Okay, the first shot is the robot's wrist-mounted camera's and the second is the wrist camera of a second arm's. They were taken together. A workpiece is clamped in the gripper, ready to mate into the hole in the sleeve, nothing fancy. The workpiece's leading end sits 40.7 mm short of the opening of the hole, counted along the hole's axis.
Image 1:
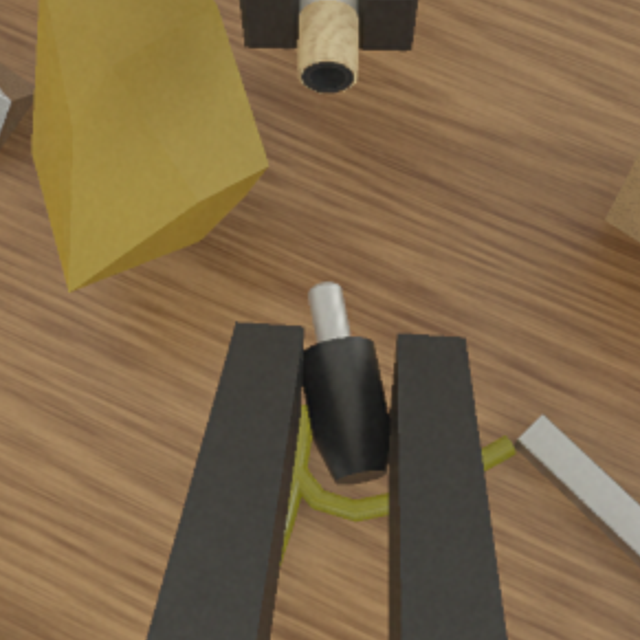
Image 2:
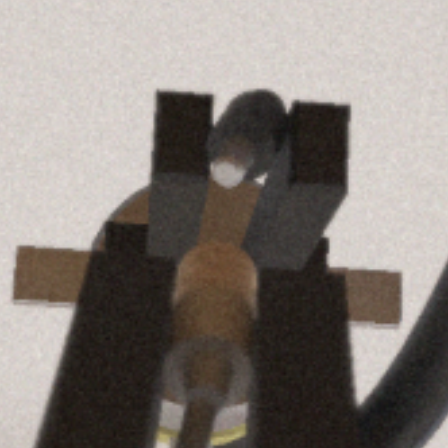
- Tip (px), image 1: (323, 287)
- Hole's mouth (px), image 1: (327, 77)
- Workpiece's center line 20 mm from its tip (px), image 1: (346, 406)
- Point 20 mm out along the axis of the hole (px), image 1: (326, 180)
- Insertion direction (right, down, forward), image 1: [0.01, -0.95, 0.31]
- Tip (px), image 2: (226, 173)
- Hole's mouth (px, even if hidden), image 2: (217, 275)
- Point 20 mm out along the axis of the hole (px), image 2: (223, 211)
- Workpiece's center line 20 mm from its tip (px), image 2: (251, 130)
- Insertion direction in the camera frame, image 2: [-0.04, 0.49, -0.87]
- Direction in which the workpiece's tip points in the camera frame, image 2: [-0.23, 0.47, -0.85]
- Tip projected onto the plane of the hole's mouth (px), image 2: (214, 295)
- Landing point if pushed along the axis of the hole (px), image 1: (327, 66)

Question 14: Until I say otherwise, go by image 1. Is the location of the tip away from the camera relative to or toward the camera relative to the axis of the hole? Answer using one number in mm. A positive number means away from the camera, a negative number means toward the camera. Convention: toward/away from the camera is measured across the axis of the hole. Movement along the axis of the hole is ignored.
-3.1

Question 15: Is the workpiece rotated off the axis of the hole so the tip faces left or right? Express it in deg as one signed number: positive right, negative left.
-11

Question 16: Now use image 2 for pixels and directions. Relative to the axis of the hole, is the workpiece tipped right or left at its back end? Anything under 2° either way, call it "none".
Right

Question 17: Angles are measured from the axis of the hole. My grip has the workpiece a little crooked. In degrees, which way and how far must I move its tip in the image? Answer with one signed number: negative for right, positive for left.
-11°
